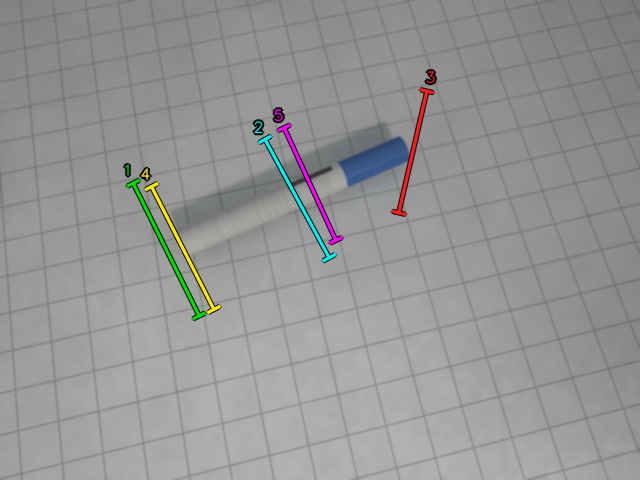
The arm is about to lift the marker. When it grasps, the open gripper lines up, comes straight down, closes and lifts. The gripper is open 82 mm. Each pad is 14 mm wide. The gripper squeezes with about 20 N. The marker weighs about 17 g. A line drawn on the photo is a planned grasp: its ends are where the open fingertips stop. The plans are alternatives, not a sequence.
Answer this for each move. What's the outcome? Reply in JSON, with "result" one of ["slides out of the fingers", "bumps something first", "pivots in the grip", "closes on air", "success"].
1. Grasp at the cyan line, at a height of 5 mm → {"result": "success"}
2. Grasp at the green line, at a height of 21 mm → {"result": "closes on air"}
